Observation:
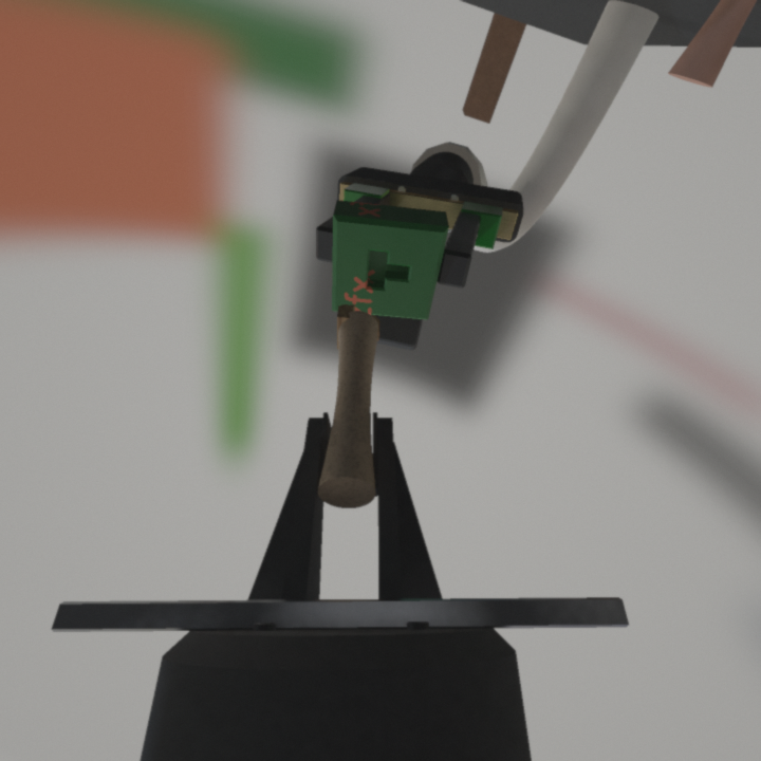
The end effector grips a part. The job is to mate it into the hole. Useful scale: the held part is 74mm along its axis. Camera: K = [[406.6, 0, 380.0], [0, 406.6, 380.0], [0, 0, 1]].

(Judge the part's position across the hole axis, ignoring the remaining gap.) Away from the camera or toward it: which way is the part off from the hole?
away
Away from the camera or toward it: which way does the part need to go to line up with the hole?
toward
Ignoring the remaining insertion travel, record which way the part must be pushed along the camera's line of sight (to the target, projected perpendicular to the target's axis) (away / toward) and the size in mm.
Toward, 3.3 mm
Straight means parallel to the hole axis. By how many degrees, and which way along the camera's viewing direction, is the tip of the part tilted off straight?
2° toward the camera
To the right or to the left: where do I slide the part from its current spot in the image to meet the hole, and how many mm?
To the right, 10.9 mm
